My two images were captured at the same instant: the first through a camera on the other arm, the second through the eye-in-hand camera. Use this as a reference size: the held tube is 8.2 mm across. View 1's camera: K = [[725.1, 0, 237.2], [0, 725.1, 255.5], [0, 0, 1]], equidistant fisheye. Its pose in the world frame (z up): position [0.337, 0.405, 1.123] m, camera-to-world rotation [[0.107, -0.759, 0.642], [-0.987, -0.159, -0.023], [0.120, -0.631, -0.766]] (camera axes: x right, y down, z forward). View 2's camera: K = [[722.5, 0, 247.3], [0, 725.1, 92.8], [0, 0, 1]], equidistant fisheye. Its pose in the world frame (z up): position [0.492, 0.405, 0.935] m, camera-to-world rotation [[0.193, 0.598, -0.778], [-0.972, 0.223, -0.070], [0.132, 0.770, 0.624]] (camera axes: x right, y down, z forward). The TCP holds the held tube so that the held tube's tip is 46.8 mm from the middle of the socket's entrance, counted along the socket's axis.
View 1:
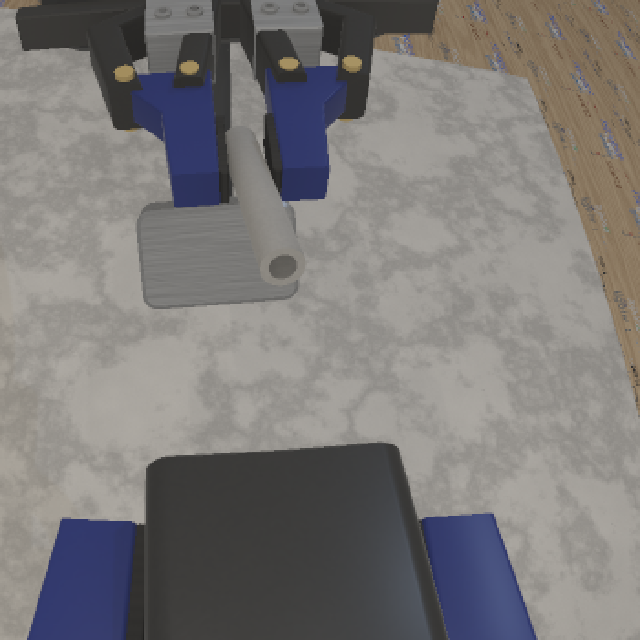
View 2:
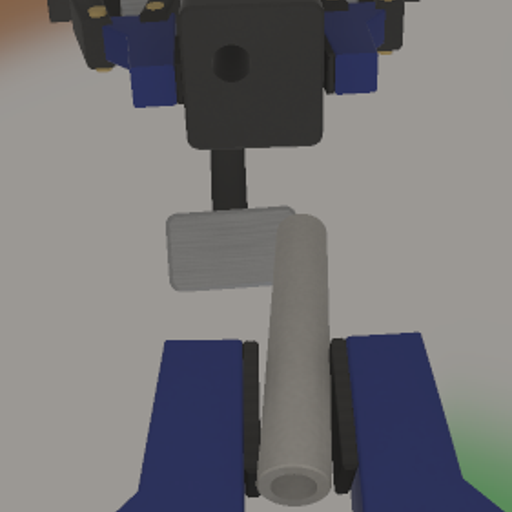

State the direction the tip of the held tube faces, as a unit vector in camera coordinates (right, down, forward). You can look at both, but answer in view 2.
[0.08, -0.40, 0.91]
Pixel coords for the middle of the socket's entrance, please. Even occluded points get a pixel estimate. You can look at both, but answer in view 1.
(236, 538)
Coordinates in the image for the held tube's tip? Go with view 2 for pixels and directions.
(301, 234)
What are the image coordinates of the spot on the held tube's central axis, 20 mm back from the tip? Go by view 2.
(299, 315)
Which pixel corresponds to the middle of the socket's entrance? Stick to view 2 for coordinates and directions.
(231, 63)
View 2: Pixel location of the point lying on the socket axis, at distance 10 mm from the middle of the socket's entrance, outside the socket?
(230, 83)
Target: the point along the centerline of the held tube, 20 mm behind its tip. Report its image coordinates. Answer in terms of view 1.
(262, 207)
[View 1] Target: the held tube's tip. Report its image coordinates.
(283, 267)
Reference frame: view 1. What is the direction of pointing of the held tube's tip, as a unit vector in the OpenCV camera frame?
[0.16, 0.57, -0.81]
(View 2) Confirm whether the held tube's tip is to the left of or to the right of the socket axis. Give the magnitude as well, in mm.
11.2 mm right
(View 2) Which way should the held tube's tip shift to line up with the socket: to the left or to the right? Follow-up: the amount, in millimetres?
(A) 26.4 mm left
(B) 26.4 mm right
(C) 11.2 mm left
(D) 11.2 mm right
C
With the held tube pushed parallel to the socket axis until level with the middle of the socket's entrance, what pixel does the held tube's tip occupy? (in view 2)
(285, 104)
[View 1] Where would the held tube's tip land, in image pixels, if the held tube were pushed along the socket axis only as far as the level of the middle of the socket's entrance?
(325, 493)
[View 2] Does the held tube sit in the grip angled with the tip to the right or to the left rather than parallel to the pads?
right
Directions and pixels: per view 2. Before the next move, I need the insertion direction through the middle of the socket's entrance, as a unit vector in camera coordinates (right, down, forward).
[-0.01, -0.44, 0.90]
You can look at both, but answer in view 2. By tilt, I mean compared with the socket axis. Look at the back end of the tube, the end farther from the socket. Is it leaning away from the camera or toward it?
Toward it
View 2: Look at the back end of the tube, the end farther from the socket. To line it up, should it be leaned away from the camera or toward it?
Away
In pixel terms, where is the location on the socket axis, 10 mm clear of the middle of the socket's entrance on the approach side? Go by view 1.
(231, 480)
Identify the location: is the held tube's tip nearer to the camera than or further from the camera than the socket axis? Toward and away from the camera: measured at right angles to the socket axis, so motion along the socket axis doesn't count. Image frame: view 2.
further
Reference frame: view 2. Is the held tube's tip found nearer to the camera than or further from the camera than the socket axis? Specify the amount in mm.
10.4 mm further
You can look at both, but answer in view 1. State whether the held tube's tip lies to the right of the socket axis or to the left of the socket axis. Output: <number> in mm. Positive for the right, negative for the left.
12.5
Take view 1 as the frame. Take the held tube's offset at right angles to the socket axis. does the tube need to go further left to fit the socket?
yes
